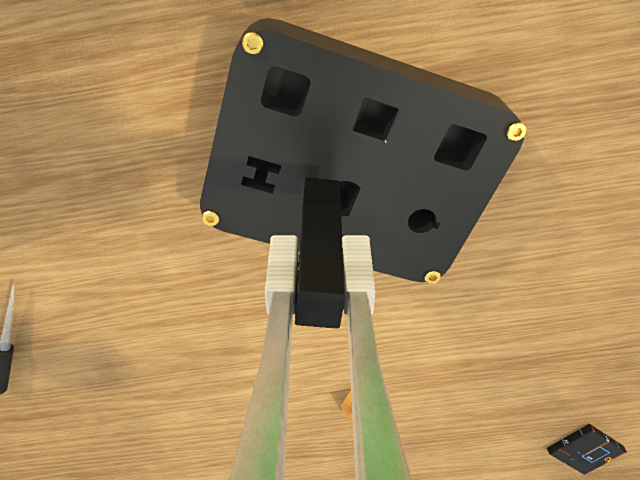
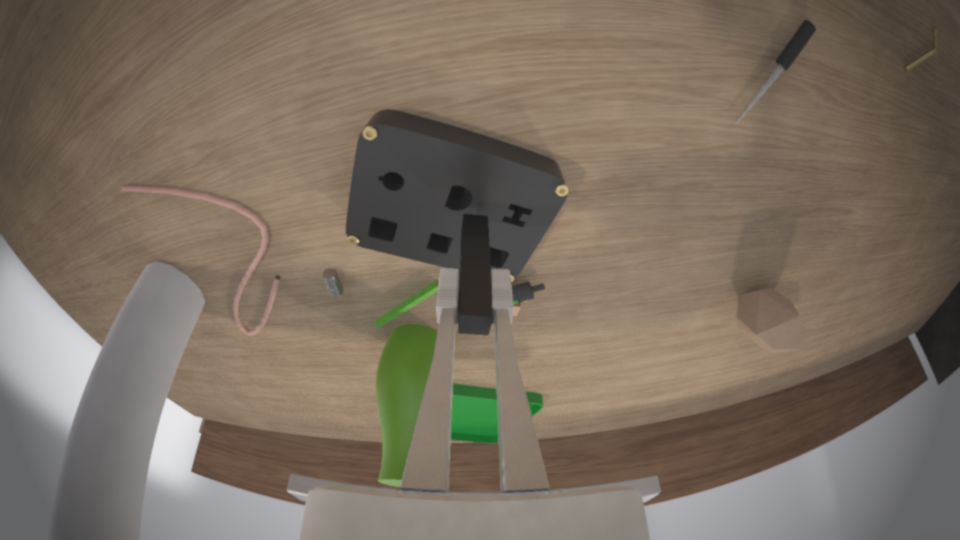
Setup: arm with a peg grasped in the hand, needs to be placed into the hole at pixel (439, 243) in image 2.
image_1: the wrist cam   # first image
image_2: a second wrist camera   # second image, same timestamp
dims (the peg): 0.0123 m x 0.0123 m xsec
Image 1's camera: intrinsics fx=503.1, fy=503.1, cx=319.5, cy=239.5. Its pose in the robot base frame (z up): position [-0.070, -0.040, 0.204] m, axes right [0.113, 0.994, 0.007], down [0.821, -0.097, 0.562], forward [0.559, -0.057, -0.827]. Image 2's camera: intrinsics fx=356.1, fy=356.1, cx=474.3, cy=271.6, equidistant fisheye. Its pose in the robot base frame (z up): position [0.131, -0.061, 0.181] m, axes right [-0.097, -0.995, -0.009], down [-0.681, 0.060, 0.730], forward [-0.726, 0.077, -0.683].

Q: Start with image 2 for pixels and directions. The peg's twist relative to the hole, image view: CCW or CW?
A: CCW
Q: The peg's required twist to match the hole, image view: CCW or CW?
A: CW
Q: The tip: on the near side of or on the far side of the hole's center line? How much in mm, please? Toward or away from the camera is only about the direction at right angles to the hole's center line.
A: near side, 24.8 mm
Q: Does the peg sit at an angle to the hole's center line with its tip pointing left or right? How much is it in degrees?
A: left, 1°
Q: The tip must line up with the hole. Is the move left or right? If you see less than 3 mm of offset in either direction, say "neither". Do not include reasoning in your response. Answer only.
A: left
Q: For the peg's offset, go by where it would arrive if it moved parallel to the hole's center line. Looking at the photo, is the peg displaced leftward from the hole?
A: No
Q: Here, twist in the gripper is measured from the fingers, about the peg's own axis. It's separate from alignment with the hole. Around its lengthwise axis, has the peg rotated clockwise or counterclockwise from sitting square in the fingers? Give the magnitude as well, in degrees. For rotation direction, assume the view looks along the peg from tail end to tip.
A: clockwise, 6°
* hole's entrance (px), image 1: (375, 121)
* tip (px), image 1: (320, 193)
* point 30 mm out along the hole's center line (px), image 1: (385, 157)
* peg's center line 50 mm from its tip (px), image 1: (319, 282)
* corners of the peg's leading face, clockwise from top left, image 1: (305, 177), (339, 180), (335, 209), (302, 206)
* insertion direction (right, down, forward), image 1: [-0.01, -0.56, 0.83]
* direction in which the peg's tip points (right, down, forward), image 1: [0.01, -0.58, 0.82]
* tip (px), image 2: (474, 224)
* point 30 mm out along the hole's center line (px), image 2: (434, 283)
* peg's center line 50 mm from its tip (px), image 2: (474, 302)
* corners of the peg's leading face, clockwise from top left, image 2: (463, 213), (488, 215), (484, 234), (460, 232)
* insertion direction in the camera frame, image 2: [0.01, -0.73, 0.68]
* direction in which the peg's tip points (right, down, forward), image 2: [-0.01, -0.72, 0.69]
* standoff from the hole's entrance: 10.7 mm
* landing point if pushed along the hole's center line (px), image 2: (474, 211)
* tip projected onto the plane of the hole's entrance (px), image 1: (320, 180)
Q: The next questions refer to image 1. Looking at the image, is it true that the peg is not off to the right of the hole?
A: Yes
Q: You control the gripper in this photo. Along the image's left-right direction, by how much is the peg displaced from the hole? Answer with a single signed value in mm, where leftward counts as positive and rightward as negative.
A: +22.7 mm
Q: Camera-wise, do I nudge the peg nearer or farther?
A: nearer
